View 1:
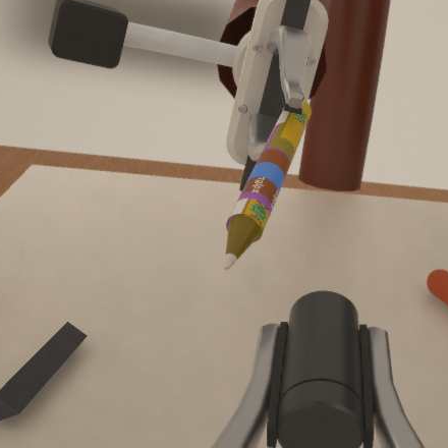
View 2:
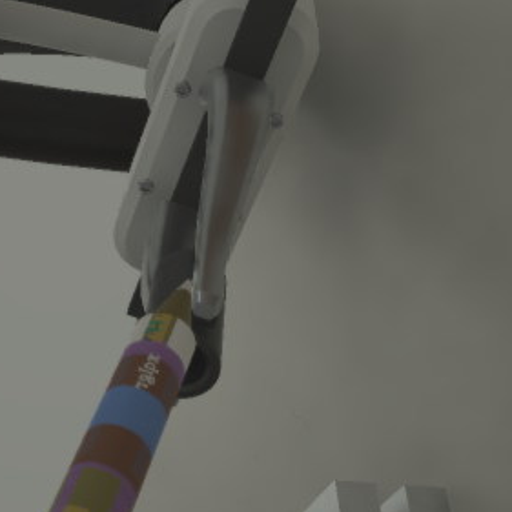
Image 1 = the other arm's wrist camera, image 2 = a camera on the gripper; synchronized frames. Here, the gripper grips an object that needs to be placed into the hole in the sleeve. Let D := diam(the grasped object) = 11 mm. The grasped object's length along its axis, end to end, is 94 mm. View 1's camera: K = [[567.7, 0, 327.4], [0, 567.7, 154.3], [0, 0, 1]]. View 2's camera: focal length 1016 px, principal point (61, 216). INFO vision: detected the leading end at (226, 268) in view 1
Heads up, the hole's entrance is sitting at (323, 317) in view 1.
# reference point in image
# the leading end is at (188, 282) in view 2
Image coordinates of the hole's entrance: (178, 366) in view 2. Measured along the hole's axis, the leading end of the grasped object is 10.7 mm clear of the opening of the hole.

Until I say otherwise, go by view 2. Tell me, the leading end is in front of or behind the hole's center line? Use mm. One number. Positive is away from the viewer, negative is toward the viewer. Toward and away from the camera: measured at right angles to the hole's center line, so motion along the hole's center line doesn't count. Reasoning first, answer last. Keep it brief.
View 2: leading end at (188, 282), hole at (178, 366)
View 1: leading end at (226, 268), hole at (323, 317)
Let g be the gap along the axis, d the offset away from view 2's camera, and s the offset to the right in view 2
s ≈ -0.1 mm
In view 2 it looks -15.7 mm out along the axis: 0.59 g + 0.81 d = -15.7
In view 1 it looks 11.8 mm out along the axis: 0.64 g - 0.18 d - 0.75 s = 11.8
Solving: g = 10.7 mm, d = -27.2 mm
So: -27.2
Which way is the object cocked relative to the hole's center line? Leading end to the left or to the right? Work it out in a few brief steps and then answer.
Leading end at (188, 282)
50 mm back along its center line: (106, 474)
If it were straight, that would be at (165, 460)
The difference has a component of 57.3 px to the left
At about 6.82 px/mm, that's 57.3 / 6.82 = 8.4 mm
Its rear end leans asin(8.4 / 50) = 10° that way, so its leading end points to the right
So: Right
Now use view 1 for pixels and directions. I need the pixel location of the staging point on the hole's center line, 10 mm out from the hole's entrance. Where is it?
(324, 293)
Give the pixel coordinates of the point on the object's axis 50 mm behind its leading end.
(271, 167)
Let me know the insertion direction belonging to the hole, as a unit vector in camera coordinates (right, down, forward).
[-0.02, 0.41, -0.91]
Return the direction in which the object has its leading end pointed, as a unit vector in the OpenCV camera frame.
[-0.16, 0.52, -0.84]
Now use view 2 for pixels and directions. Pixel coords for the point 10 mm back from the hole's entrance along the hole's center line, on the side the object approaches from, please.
(174, 395)
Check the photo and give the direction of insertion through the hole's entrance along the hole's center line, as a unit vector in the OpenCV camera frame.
[0.18, -0.46, 0.87]
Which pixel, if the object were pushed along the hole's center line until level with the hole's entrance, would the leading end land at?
(192, 254)
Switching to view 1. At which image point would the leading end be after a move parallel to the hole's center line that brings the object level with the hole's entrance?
(218, 294)
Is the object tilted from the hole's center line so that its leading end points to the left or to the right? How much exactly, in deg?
Left, 7°
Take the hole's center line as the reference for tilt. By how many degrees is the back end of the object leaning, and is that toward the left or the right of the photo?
7°, toward the right.
